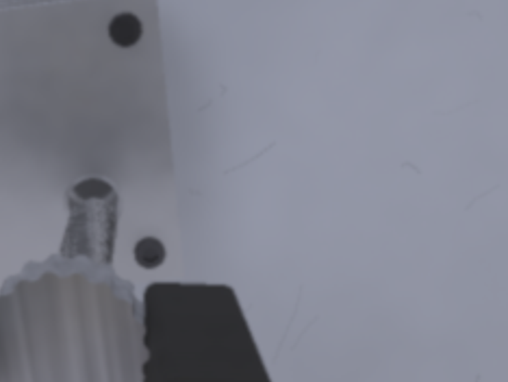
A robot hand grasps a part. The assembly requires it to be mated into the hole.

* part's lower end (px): x=93, y=221
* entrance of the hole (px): x=93, y=204
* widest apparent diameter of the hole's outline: 51 px
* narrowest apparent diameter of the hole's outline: 49 px
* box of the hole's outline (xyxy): [67, 179, 118, 228]
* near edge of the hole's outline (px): x=92, y=179
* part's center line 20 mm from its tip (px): x=82, y=267
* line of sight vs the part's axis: 19°
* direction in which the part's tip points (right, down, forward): [0.11, -0.34, 0.93]
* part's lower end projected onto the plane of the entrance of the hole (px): x=93, y=204
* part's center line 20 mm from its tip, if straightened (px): x=95, y=265
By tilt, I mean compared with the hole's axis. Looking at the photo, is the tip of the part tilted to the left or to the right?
To the right.
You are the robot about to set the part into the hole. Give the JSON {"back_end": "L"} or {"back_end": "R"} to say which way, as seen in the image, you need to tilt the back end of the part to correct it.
{"back_end": "R"}
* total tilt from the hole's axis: 5°
